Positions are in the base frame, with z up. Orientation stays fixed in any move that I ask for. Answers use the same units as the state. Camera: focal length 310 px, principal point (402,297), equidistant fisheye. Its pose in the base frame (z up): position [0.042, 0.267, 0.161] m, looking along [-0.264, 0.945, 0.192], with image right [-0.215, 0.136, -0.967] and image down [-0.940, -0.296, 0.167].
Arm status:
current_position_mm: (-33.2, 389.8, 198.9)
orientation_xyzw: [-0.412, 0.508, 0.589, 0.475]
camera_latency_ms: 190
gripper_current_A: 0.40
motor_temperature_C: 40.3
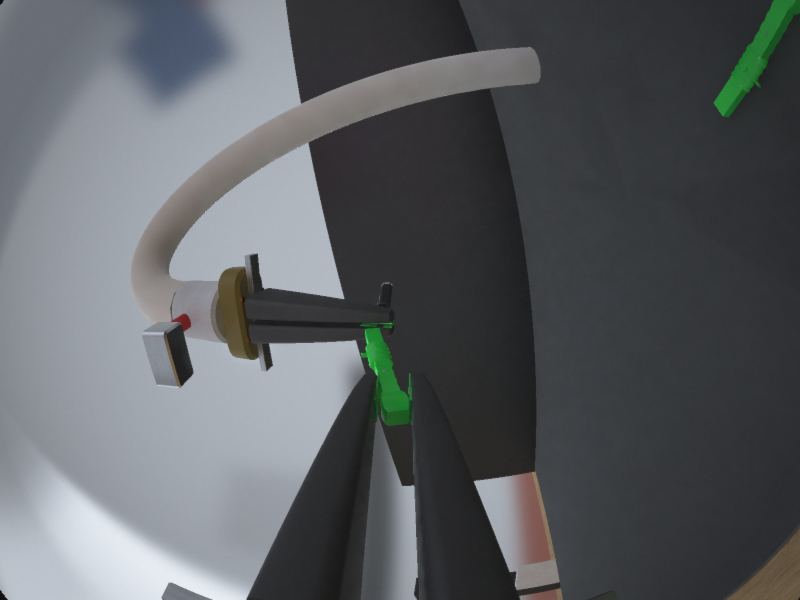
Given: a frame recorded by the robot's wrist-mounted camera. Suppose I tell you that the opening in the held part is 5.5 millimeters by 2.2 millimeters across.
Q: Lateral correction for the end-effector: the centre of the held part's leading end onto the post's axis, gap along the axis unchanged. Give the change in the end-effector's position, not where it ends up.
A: (-2.2, 0.5, -3.6)
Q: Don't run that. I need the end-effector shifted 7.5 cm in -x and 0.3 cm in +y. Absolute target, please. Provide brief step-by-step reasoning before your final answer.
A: Now at (-33.2, 389.8, 198.9)
Move by (-75.0, 3.0, 0.0)
x: -33.2 - 75.0 = -108.2
y: 389.8 + 3.0 = 392.8
z: 198.9 + 0.0 = 198.9
Final answer: (-108.2, 392.8, 198.9)
